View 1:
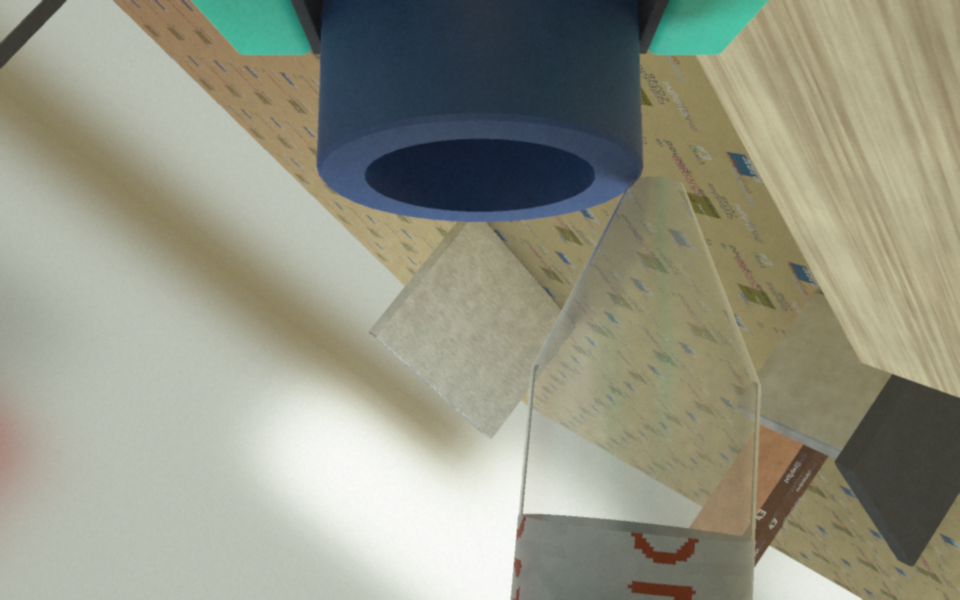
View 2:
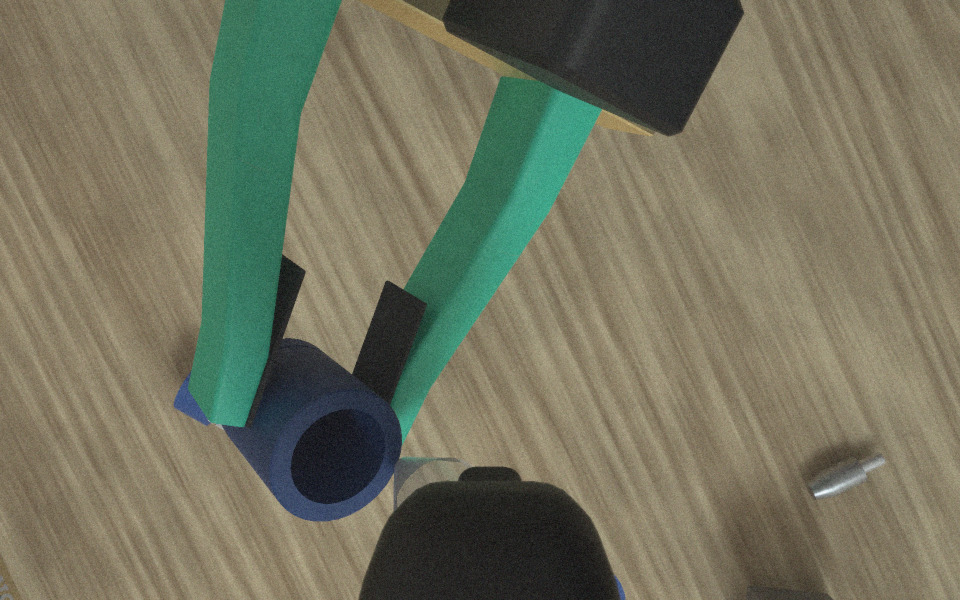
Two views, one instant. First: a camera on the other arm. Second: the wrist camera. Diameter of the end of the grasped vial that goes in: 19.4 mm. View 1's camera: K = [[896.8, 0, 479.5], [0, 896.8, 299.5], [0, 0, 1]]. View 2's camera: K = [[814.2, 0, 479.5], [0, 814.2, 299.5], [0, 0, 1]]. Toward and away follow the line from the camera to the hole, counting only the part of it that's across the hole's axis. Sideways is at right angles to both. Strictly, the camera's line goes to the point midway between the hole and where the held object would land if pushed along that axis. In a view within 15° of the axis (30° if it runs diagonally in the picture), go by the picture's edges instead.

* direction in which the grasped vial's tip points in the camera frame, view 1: [0.10, -0.98, 0.18]
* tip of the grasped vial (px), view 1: [656, 185]
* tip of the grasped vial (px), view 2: [404, 467]

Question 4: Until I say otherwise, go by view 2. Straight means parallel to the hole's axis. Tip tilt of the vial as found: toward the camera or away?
As found, the tip is tilted 5° away from the camera.

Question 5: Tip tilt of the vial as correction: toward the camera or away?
As correction, the tip should be tilted 5° toward the camera.
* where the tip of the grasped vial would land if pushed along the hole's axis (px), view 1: [655, 181]
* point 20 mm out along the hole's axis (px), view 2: [384, 502]
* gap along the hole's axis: 0.4 mm

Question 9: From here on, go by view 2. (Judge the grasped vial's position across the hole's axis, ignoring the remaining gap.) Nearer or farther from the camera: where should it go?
nearer

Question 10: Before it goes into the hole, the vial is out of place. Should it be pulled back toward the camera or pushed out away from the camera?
Pulled back
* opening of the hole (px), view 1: [479, 179]
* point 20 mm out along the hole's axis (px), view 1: [479, 404]
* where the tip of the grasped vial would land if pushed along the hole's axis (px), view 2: [403, 466]
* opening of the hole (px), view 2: [339, 456]
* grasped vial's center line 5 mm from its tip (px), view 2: [414, 477]
